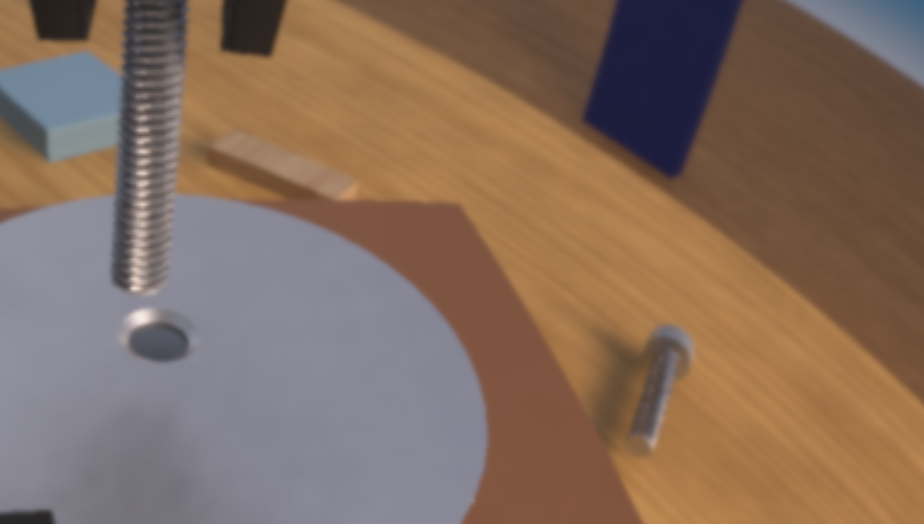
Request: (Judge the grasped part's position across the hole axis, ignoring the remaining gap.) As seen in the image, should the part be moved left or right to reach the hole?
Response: Right
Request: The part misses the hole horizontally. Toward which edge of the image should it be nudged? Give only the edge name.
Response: right
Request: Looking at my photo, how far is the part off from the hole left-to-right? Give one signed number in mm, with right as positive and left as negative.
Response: -4.2 mm
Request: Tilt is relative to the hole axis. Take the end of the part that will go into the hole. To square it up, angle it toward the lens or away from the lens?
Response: Away from the lens
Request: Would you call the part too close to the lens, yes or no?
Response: Yes
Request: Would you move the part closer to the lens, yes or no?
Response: No
